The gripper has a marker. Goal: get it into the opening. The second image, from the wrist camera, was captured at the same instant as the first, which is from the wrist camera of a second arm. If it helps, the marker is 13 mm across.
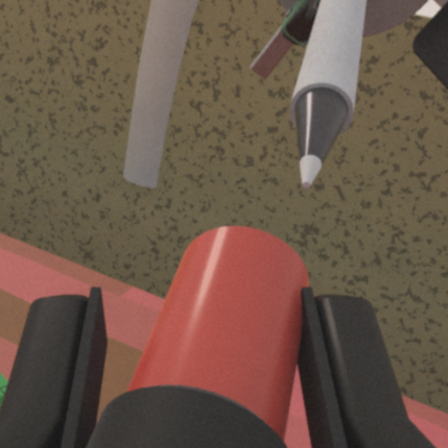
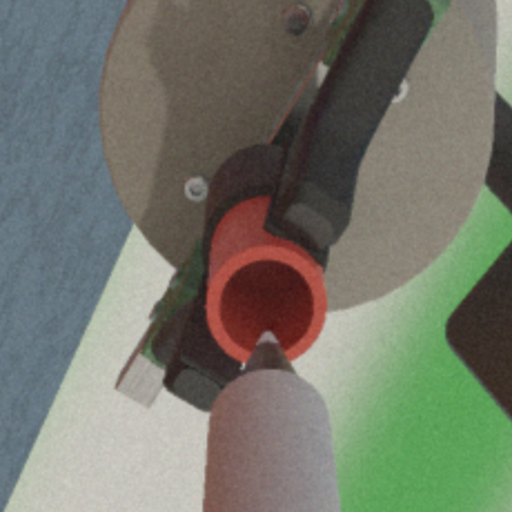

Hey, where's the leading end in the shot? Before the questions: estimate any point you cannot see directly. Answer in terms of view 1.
(306, 185)
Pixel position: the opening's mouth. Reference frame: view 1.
(244, 277)
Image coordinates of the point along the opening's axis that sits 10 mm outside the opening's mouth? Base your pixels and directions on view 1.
(256, 232)
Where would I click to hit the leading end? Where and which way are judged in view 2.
(267, 336)
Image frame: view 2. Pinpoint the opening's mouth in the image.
(266, 308)
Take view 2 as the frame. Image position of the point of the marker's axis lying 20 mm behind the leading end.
(268, 400)
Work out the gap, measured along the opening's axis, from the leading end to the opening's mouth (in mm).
29.7
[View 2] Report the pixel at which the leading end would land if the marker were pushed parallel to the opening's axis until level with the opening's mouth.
(265, 261)
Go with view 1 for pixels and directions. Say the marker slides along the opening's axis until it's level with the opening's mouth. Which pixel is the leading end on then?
(281, 304)
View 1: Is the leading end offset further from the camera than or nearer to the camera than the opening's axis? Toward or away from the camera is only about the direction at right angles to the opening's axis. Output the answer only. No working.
further
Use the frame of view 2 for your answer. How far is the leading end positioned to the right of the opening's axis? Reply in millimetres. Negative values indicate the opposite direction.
0.0
